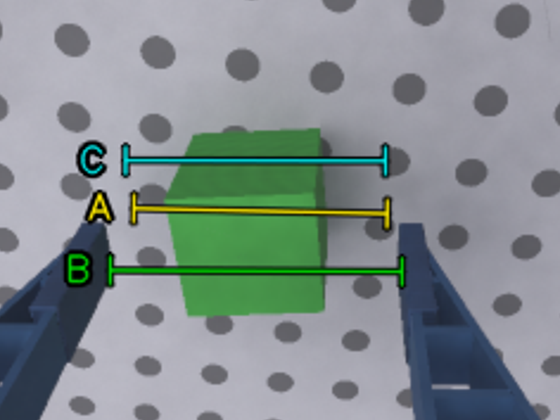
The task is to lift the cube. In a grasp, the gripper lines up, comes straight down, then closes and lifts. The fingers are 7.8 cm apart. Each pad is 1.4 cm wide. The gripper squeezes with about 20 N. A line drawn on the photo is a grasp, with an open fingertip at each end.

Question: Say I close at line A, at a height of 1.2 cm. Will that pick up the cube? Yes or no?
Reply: Yes
